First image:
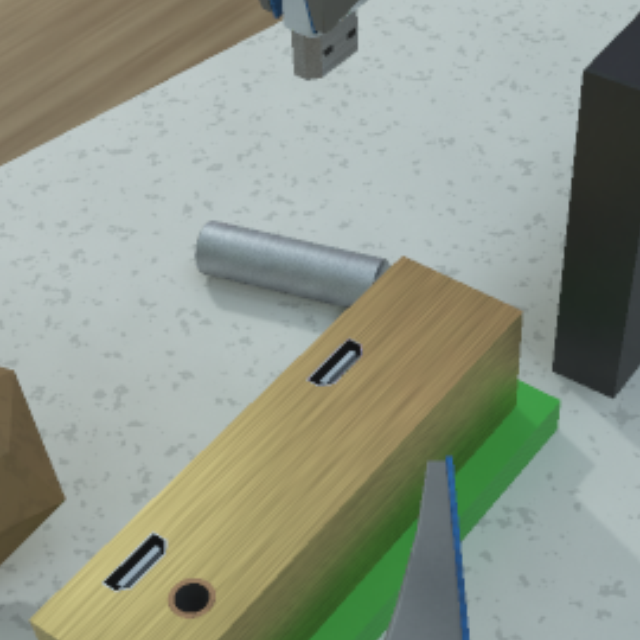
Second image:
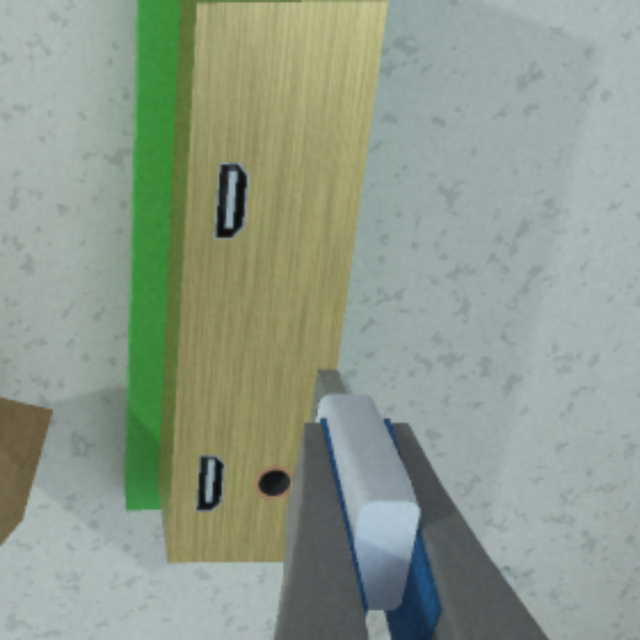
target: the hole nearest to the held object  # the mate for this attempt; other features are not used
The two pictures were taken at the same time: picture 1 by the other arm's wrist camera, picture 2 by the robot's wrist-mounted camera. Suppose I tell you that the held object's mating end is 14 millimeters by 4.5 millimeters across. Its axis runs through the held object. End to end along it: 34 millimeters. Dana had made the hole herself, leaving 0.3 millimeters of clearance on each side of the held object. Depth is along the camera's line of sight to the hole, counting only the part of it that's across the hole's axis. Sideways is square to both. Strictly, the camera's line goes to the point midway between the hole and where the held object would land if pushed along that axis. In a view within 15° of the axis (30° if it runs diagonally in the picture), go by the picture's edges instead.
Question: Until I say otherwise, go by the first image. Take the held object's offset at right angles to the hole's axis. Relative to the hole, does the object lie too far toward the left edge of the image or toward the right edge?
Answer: It lies too far toward the right edge.
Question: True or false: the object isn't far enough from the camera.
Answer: True
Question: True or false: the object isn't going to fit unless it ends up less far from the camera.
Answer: False
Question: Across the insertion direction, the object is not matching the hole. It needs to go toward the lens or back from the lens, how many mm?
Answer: Back from the lens, 2.8 mm.
